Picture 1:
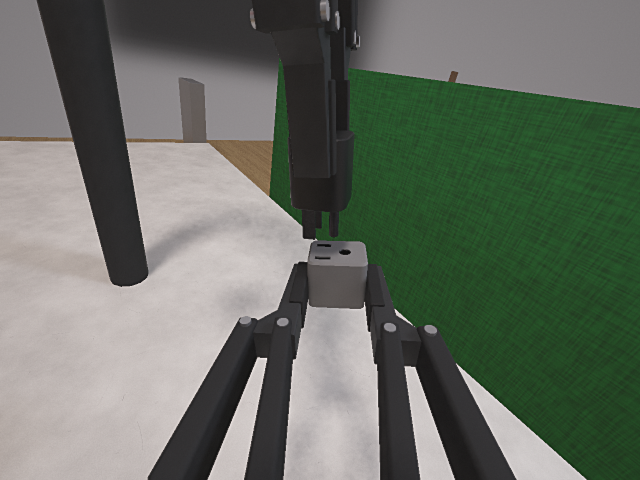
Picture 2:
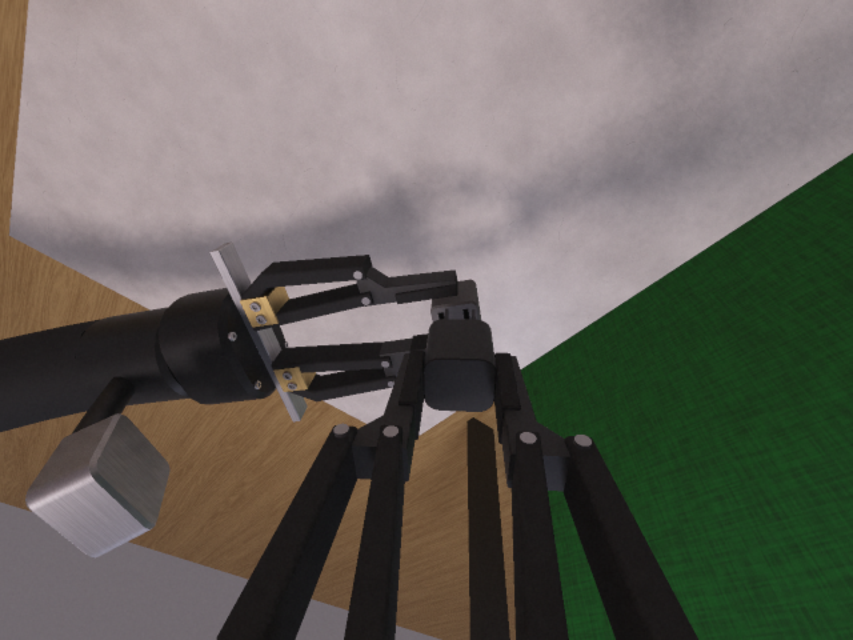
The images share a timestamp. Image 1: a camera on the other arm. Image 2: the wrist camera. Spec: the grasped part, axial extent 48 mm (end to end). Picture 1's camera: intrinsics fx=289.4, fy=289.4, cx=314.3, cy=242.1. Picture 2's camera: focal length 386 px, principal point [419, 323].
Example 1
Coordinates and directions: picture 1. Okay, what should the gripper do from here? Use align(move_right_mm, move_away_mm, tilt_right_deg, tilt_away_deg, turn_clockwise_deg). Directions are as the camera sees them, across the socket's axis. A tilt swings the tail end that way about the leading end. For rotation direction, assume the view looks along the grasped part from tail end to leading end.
align(5.7, -3.2, 0, 0, -10)
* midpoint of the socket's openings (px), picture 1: [333, 251]
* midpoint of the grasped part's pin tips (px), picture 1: [322, 234]
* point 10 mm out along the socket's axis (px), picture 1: [333, 234]
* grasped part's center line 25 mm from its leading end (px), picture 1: [322, 186]
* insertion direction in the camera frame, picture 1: [0.01, 0.88, 0.48]
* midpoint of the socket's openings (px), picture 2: [455, 325]
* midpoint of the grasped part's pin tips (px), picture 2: [459, 323]
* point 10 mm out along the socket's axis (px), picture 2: [455, 336]
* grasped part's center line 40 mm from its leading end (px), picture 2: [459, 373]
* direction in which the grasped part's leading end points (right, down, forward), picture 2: [0.09, -0.50, 0.86]
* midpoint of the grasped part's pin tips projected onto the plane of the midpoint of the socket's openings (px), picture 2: [459, 315]
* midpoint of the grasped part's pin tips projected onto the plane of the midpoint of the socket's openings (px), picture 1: [322, 248]
